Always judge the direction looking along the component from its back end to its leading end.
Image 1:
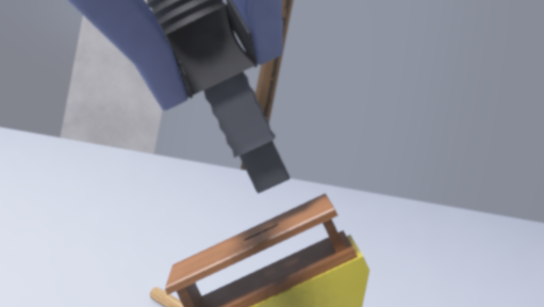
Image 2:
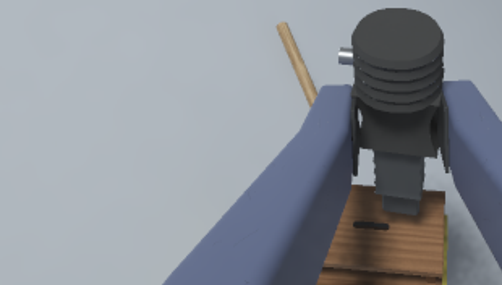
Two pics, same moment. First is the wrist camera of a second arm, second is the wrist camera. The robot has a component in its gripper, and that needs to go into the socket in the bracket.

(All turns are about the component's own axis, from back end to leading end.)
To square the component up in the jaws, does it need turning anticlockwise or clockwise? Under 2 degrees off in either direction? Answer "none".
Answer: anticlockwise
